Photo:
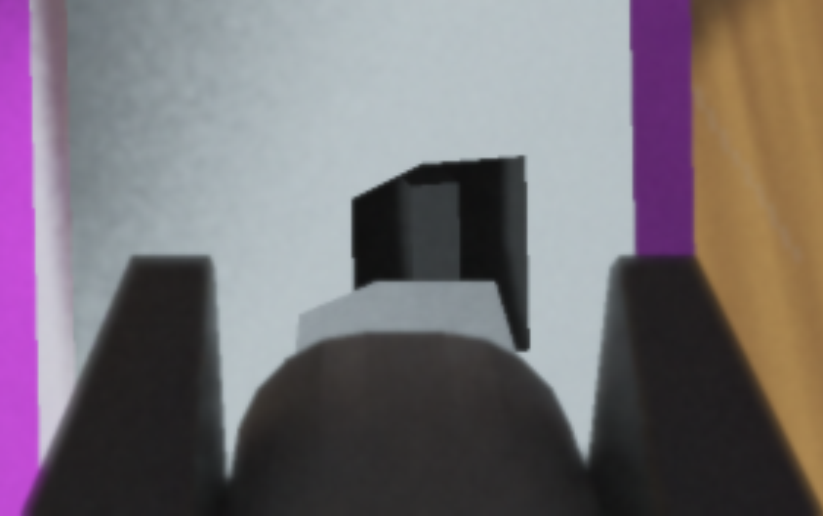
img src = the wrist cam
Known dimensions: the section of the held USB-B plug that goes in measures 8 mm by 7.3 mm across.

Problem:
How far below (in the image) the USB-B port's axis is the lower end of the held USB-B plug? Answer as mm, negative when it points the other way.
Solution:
0.3

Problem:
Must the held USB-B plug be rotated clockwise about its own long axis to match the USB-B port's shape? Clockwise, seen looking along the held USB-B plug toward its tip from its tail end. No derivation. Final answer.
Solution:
No

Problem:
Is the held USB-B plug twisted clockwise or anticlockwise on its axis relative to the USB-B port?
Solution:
Clockwise

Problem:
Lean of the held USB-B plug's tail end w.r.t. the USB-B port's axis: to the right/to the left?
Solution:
Left

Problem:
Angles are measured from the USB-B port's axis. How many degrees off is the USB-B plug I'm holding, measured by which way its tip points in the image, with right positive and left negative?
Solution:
13°

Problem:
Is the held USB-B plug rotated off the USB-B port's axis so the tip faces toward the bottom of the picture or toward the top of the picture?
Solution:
Down

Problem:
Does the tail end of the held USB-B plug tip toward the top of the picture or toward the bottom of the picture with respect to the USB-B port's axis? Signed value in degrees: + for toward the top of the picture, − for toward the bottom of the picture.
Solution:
4

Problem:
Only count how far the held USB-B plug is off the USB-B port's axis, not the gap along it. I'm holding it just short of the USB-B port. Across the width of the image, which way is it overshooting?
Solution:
To the left.

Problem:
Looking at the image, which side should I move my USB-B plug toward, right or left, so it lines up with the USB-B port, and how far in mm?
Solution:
Right, 5.8 mm

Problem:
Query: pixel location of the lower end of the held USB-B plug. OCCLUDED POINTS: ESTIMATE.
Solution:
(397, 389)

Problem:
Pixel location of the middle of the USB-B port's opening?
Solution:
(440, 260)

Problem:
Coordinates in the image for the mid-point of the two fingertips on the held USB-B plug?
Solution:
(408, 394)

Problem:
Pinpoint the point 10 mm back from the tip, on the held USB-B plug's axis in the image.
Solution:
(403, 469)

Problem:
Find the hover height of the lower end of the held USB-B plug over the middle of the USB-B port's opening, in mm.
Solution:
15.2

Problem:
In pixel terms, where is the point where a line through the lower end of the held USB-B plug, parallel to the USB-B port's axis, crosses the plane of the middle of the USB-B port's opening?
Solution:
(312, 275)
